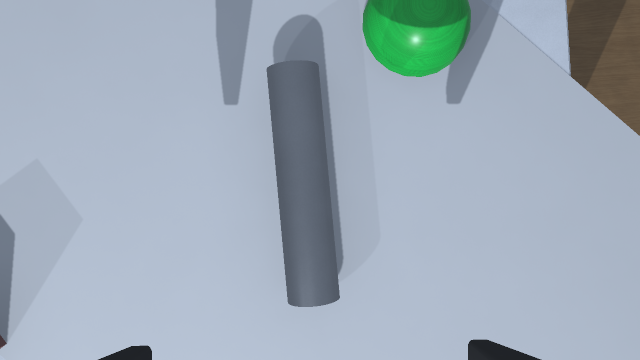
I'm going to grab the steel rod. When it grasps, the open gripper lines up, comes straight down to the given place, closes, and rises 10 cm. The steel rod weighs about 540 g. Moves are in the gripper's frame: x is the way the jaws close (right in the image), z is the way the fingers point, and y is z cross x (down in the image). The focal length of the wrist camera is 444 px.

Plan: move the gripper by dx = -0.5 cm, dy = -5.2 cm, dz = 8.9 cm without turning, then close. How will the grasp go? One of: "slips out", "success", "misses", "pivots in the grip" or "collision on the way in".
success

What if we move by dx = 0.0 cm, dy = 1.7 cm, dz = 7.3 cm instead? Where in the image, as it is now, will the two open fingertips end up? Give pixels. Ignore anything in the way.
(203, 337) and (417, 333)

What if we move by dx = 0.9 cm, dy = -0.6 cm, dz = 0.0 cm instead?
(177, 344) and (493, 338)

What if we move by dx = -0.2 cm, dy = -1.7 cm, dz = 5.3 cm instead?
(188, 279) and (423, 276)
